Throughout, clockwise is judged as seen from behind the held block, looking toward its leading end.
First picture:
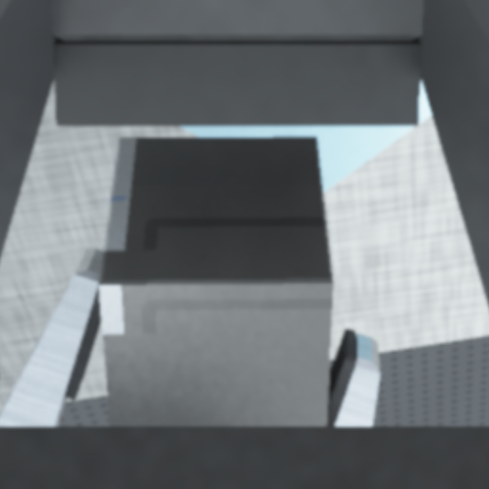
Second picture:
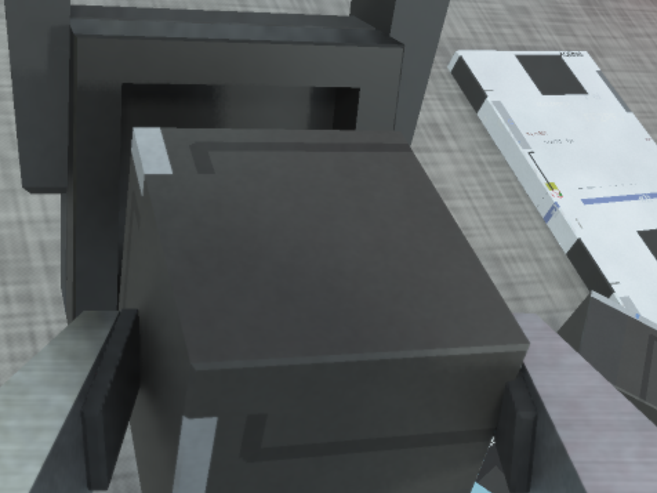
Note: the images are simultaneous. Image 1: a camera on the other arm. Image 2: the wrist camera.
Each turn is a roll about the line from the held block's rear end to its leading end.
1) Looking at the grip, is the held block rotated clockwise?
Yes
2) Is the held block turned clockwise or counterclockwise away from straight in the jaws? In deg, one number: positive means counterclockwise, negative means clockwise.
-9.8
